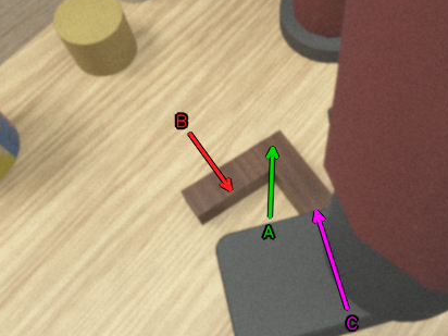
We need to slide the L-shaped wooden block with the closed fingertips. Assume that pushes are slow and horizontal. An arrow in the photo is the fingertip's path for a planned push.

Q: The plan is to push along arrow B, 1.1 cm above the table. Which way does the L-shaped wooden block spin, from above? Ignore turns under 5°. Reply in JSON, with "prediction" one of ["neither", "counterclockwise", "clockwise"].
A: {"prediction": "counterclockwise"}
